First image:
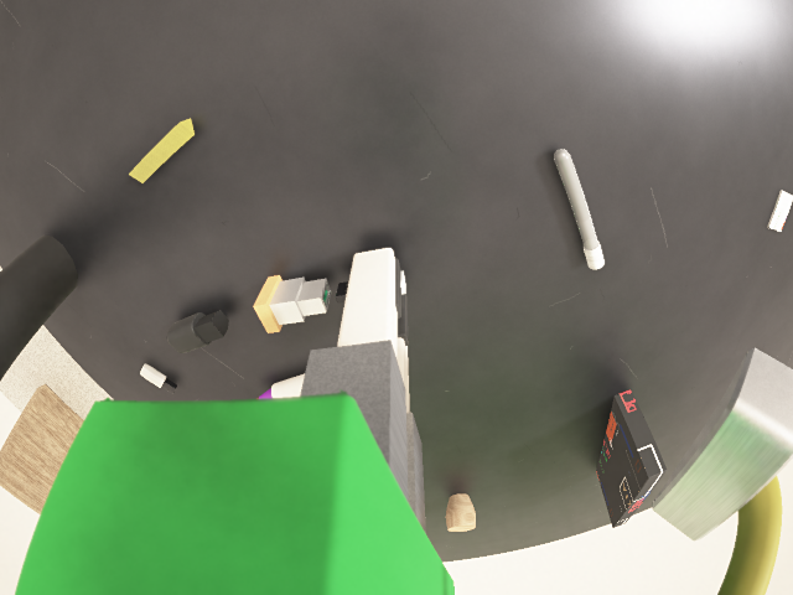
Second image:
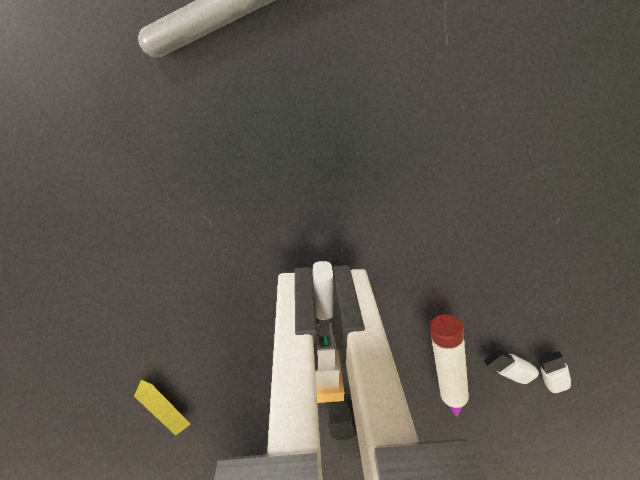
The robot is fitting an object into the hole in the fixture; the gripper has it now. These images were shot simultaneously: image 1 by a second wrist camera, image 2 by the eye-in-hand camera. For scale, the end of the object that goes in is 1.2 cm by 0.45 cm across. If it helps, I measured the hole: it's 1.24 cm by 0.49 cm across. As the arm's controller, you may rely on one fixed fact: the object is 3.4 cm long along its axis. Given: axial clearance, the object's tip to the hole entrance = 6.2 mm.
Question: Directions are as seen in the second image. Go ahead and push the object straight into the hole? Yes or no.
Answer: Yes. It's lined up and straight, so push it straight in.
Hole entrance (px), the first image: (326,295)
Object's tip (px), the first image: (338,293)
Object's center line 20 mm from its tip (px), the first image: (375,286)
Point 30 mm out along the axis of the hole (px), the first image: (383,285)
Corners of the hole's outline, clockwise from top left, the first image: (327,284), (330,291), (326,306), (323,298)
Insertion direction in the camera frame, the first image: [-0.98, 0.15, 0.12]
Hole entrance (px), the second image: (323,336)
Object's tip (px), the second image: (323,326)
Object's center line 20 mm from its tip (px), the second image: (323,295)
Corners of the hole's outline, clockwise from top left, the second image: (317,326), (327,326), (329,345), (319,346)
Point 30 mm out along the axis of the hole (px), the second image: (323,289)
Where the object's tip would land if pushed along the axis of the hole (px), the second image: (323,335)
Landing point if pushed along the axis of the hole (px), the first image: (326,294)
